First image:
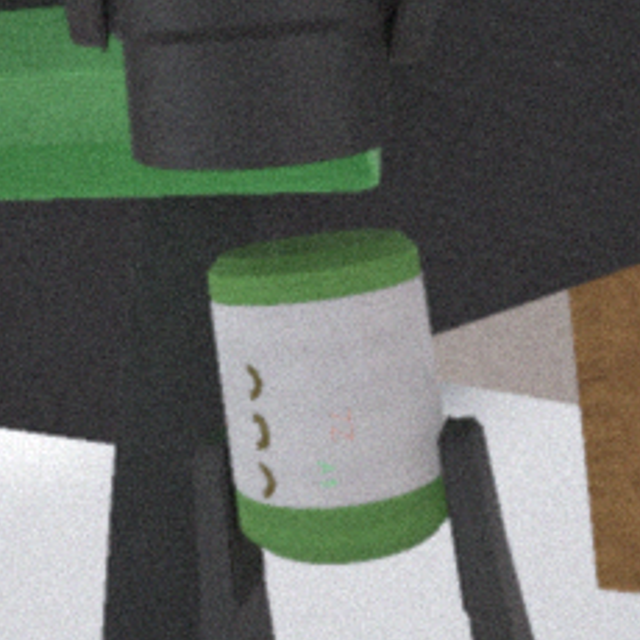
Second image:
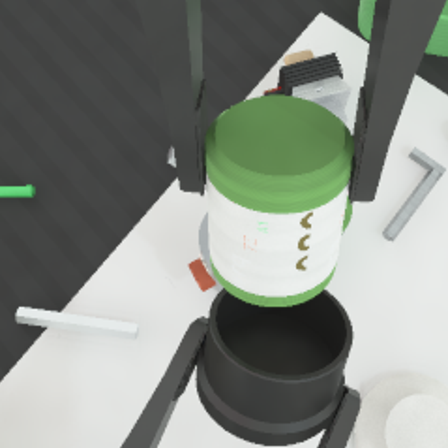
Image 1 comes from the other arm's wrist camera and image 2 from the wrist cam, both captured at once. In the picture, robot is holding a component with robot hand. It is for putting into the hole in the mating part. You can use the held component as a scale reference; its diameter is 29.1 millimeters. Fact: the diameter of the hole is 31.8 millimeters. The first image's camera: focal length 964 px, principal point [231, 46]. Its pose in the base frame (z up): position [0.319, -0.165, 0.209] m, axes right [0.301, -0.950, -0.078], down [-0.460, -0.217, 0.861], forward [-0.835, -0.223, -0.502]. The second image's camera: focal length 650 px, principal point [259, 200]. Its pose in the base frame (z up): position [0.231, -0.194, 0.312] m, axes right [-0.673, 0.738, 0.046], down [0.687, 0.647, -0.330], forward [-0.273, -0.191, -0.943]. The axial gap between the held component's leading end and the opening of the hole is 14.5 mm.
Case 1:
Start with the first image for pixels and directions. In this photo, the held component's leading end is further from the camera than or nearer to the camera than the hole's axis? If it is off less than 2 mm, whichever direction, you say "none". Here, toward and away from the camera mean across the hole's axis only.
Further

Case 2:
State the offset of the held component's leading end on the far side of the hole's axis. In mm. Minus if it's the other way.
3.1

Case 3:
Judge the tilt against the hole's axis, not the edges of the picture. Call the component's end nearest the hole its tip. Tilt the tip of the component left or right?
Right

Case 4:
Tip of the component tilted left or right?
Left

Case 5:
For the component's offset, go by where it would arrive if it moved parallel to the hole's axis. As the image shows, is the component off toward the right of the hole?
Yes

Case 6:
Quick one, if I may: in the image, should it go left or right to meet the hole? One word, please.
left

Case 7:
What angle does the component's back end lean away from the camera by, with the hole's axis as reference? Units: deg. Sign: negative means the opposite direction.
-9

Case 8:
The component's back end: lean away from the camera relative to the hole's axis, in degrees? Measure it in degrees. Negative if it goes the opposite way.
-9
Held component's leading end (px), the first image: [309, 243]
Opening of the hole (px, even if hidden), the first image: [261, 146]
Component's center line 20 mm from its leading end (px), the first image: [330, 390]
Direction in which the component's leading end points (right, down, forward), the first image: [-0.14, -0.98, 0.11]
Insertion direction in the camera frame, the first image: [-0.08, -1.00, -0.05]
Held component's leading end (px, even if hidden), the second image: [272, 261]
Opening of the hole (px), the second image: [281, 321]
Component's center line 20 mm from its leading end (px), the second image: [276, 199]
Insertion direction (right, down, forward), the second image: [-0.13, 0.80, 0.59]
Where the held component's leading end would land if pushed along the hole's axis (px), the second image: [264, 305]
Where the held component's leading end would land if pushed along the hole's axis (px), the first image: [301, 140]

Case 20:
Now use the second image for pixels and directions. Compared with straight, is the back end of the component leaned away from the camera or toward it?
Toward the camera
